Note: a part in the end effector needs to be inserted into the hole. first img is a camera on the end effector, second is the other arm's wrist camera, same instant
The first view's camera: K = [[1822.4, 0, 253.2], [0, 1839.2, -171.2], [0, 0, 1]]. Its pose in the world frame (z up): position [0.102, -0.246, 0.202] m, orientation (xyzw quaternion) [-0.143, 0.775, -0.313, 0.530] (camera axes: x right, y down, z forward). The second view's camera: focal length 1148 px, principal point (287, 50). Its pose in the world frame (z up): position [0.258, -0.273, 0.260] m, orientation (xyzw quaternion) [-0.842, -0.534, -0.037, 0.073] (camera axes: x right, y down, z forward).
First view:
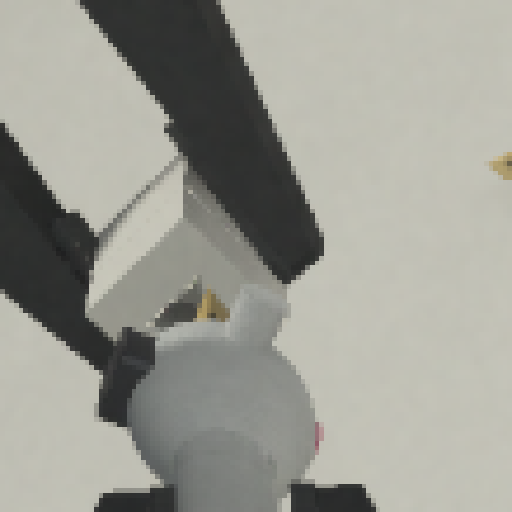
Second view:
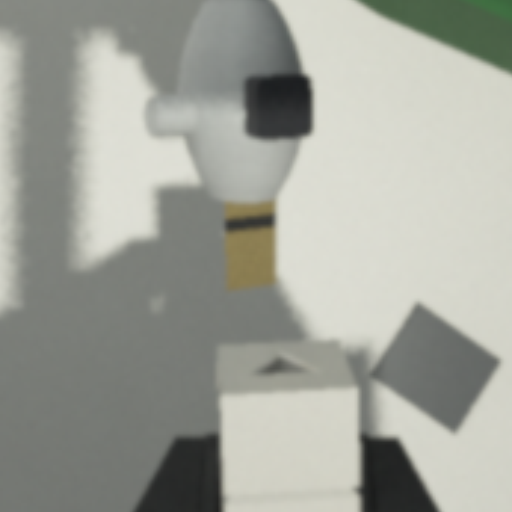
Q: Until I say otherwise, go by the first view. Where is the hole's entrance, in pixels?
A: (187, 317)
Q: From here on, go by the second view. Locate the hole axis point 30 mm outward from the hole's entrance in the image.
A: (276, 106)
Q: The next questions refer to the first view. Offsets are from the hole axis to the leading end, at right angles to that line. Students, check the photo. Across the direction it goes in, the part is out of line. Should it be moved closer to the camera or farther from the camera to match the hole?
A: Farther
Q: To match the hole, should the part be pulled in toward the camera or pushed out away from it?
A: Pushed out
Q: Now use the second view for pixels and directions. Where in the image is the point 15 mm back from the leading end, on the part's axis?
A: (242, 152)
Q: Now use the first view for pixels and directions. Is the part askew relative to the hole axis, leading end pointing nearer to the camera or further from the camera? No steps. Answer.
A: Nearer
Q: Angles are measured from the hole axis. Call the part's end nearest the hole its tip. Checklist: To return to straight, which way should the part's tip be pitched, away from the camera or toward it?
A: The tip should be pitched 2° away from the camera.
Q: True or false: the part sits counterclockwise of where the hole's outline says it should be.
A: True.
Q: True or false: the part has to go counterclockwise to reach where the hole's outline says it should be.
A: False.
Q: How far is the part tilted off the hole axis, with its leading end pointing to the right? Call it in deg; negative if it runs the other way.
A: -1
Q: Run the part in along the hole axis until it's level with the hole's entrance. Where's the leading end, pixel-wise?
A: (212, 287)
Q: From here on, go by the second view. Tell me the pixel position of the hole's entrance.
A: (283, 365)
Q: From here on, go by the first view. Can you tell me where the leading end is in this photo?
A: (213, 320)
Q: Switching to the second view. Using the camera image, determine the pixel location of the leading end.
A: (244, 284)
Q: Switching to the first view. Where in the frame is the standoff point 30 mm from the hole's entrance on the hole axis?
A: (186, 434)
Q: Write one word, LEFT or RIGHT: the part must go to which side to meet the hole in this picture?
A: LEFT
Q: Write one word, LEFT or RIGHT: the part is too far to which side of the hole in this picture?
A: RIGHT
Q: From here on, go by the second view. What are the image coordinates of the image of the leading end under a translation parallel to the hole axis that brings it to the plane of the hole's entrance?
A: (247, 368)
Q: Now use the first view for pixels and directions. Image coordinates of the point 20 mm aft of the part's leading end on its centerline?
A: (220, 406)
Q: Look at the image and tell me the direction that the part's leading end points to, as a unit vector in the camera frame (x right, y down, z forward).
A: [-0.05, -0.12, 0.99]
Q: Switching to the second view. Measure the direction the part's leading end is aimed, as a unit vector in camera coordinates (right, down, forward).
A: [0.02, 1.00, 0.04]
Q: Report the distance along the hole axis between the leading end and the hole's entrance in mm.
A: 10 mm
